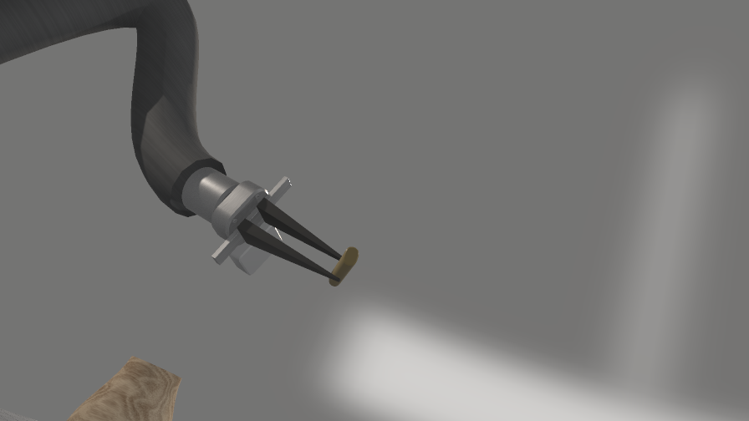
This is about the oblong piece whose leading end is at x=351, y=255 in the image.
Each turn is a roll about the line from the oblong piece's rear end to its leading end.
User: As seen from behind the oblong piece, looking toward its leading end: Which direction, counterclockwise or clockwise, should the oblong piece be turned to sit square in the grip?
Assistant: counterclockwise
